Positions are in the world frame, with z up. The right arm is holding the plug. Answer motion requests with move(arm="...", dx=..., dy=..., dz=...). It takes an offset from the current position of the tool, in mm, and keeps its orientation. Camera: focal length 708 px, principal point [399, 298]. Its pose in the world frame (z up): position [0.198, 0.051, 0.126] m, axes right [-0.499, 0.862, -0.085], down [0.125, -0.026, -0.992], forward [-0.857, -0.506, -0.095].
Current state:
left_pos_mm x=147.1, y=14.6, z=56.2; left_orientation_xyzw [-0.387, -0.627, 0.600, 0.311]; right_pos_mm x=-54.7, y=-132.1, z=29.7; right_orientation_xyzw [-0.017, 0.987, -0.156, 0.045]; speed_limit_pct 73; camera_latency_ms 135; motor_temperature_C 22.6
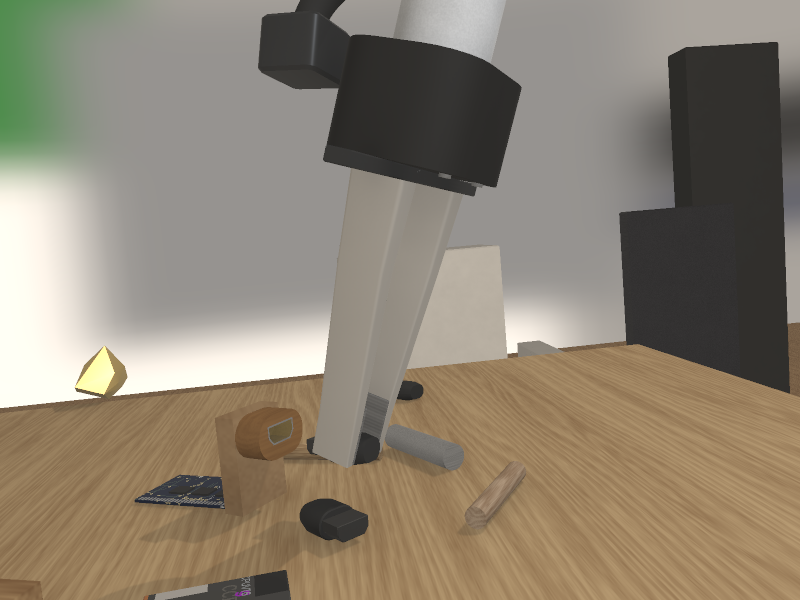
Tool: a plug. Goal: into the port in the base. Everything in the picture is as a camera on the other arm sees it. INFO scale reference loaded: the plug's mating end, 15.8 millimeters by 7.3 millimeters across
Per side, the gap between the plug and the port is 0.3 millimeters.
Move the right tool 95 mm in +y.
move(arm="right", dx=0.0, dy=95.0, dz=0.0)
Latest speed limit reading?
73%
